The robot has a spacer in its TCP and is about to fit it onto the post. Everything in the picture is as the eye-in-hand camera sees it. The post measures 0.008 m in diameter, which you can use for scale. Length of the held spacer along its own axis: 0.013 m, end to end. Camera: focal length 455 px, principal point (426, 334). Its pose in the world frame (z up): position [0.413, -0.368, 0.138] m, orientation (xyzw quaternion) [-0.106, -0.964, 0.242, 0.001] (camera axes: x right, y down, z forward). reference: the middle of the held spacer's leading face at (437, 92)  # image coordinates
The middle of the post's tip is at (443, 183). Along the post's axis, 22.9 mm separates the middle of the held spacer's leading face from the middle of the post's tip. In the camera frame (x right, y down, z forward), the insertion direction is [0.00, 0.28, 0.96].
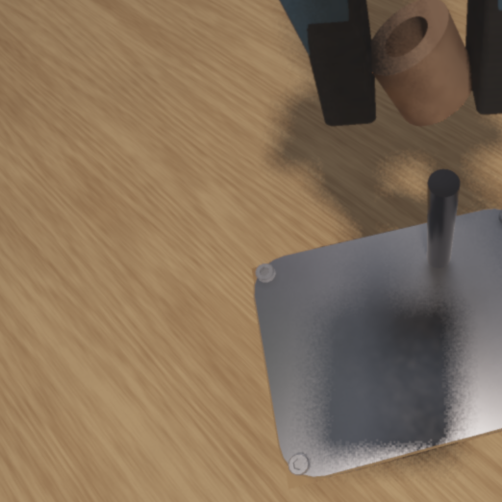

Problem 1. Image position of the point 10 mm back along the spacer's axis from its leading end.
(413, 49)
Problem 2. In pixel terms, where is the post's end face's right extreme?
(460, 183)
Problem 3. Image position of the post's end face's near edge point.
(443, 197)
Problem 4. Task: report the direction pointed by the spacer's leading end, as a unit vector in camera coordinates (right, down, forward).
[0.46, 0.32, 0.83]
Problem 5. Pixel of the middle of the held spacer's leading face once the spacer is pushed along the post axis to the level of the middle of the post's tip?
(434, 165)
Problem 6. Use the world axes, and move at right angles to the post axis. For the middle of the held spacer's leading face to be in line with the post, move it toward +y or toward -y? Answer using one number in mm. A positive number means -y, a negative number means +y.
-5.2
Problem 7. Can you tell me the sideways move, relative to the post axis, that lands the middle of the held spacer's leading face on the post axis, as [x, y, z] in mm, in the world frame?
[-1.1, 5.2, -1.1]
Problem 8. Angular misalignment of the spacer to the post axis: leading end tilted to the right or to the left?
right
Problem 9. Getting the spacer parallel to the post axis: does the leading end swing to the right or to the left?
left
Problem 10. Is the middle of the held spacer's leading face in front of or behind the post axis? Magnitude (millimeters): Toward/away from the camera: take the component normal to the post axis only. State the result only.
behind, 4.9 mm
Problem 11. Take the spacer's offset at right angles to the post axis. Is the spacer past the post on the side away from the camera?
Yes
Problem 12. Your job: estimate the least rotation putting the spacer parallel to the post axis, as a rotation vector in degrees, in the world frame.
[-10, -25, 5]
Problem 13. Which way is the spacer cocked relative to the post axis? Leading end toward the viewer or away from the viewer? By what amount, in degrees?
toward, 4°
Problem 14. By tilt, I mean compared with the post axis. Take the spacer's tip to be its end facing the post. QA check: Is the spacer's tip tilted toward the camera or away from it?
The tip is tilted 4° toward the camera.
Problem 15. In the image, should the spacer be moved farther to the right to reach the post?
Yes
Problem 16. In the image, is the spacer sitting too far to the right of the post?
No
